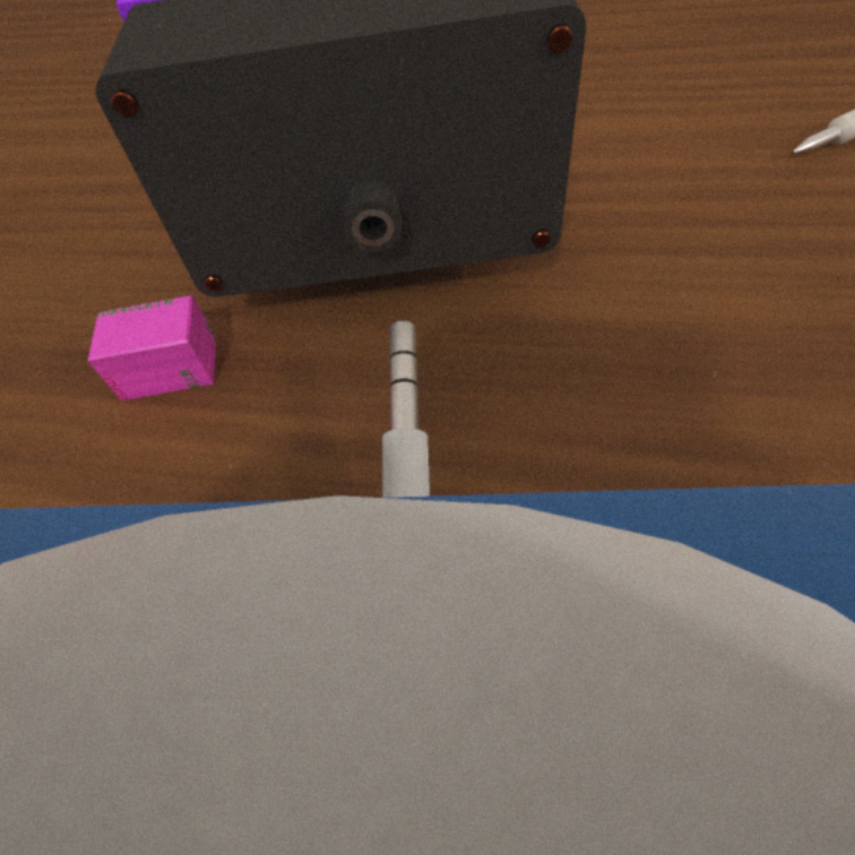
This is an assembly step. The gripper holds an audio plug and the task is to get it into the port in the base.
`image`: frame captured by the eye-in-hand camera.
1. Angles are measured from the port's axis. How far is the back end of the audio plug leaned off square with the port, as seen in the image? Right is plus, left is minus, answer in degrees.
-3°
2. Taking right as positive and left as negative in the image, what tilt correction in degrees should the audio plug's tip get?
-3°
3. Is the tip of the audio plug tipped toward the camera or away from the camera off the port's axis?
Toward
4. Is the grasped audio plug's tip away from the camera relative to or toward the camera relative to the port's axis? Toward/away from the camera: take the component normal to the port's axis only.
Away
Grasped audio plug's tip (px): (402, 325)
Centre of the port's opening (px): (373, 228)
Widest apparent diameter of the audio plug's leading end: 18 px
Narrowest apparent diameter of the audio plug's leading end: 10 px
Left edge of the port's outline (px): (358, 229)
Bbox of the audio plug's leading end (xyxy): [393, 320, 411, 330]
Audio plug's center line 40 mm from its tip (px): (405, 478)
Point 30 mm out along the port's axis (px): (378, 314)
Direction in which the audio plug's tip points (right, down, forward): [-0.03, -0.93, 0.38]
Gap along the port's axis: 0.019 m
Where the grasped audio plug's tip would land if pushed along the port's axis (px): (397, 274)
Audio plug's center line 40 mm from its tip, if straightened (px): (415, 462)
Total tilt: 12 degrees
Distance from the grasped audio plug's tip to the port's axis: 0.016 m
